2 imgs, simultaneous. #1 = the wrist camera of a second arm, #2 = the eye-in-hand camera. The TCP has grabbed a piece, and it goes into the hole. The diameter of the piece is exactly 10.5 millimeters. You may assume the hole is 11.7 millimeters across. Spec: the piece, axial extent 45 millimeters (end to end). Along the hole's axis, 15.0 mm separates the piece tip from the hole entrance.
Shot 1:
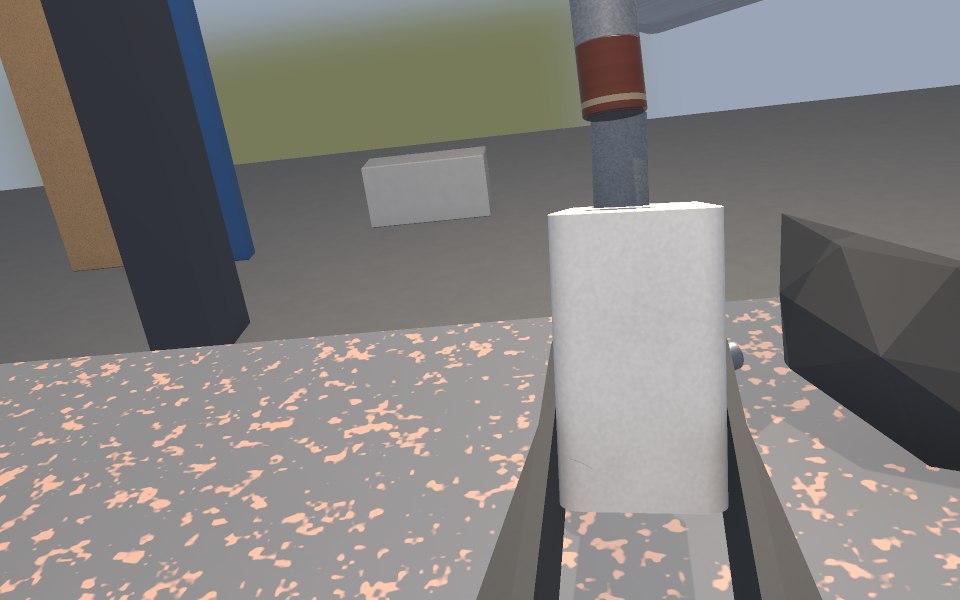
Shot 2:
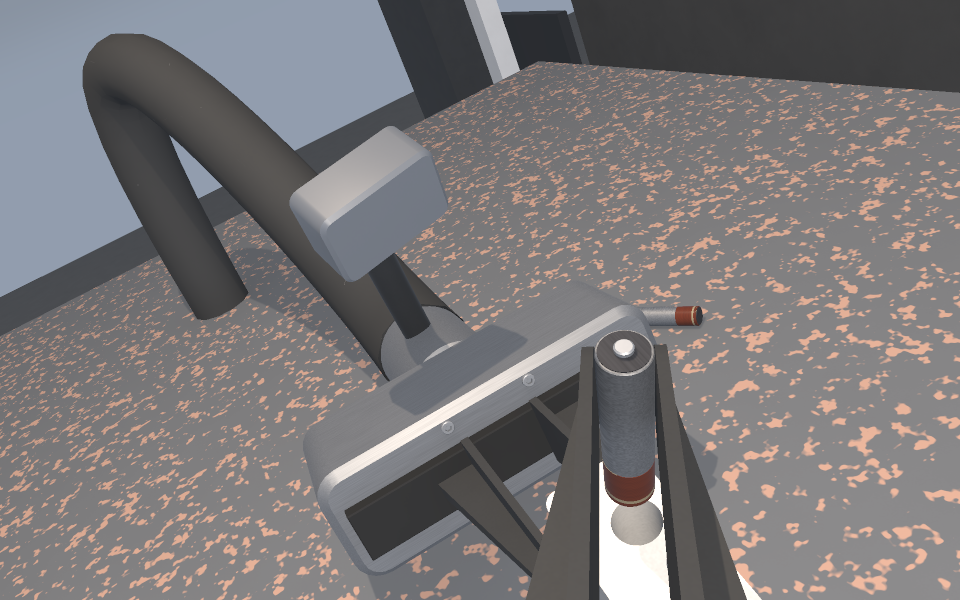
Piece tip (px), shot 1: (615,115)
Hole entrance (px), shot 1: (619,208)
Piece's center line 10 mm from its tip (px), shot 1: (608,53)
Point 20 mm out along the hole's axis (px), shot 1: (615,84)
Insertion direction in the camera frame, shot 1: [0.05, 0.99, 0.12]
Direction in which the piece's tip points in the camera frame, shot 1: [0.12, 0.99, 0.06]
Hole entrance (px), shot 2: (636,521)
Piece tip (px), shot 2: (629,485)
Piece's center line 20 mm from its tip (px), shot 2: (627,431)
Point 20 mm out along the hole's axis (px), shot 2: (625,473)
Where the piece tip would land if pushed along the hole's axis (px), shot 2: (637,521)
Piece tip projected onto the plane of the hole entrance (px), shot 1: (617,208)
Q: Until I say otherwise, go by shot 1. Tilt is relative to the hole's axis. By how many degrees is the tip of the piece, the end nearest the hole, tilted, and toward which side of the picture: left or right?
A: 4° to the right
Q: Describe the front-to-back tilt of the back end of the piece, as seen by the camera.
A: Leaning away from the camera
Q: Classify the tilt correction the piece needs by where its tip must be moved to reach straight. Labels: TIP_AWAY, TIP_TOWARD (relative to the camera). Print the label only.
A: TIP_AWAY
